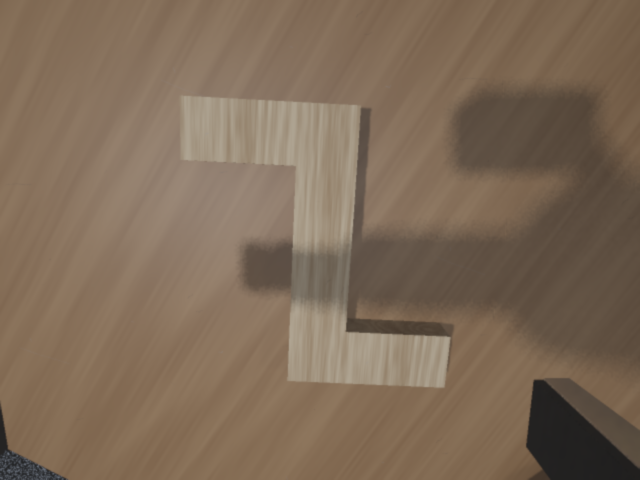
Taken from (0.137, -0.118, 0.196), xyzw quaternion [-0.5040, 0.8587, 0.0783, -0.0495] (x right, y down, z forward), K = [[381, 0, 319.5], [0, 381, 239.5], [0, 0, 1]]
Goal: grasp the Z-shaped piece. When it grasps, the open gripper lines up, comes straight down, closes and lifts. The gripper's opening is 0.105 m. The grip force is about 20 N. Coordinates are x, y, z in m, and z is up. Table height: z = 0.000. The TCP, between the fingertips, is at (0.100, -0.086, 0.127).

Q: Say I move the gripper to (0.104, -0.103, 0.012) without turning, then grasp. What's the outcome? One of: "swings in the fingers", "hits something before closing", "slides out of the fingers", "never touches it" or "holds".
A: holds

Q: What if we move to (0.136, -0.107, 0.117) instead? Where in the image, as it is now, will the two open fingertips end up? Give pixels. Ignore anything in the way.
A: (15, 199) and (524, 200)

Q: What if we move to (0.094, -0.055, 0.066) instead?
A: (82, 358) and (367, 358)
